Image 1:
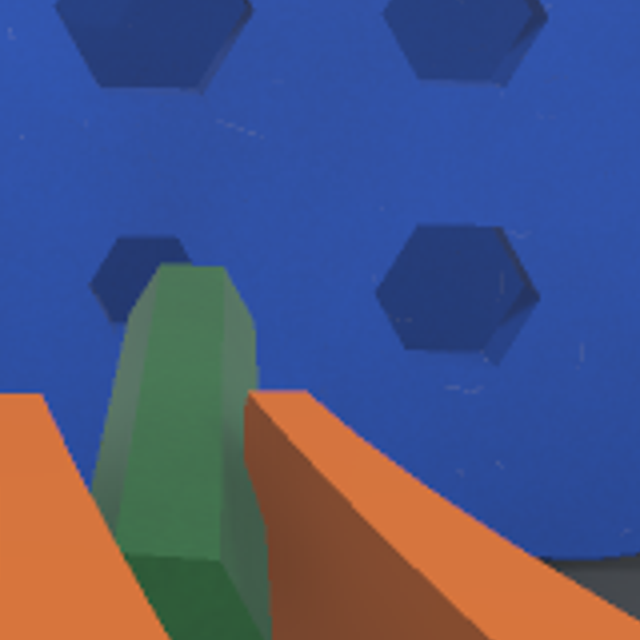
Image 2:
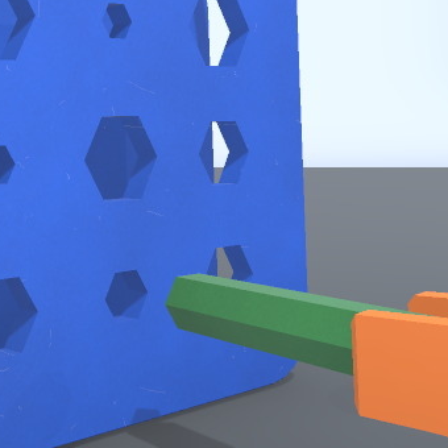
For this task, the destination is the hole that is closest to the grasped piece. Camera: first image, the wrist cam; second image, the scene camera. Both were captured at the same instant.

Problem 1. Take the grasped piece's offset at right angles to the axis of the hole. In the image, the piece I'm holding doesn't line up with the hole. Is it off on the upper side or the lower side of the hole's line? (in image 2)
upper
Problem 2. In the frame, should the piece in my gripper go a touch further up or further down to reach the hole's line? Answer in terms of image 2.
down
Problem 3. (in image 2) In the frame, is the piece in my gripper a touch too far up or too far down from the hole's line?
up
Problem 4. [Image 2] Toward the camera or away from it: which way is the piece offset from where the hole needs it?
Away
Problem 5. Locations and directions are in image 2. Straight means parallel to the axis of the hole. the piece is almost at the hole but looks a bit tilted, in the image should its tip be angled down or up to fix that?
its tip should be angled down.
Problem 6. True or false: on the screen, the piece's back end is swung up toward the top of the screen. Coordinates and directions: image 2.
False
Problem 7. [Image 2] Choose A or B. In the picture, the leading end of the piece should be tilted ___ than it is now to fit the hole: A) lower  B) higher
A
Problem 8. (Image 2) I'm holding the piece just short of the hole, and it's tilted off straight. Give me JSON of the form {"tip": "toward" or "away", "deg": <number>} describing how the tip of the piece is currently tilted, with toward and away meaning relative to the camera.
{"tip": "away", "deg": 7}
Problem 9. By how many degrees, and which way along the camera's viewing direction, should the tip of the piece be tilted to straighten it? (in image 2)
7° toward the camera
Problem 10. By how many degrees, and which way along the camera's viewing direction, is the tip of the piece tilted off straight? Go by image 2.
7° away from the camera
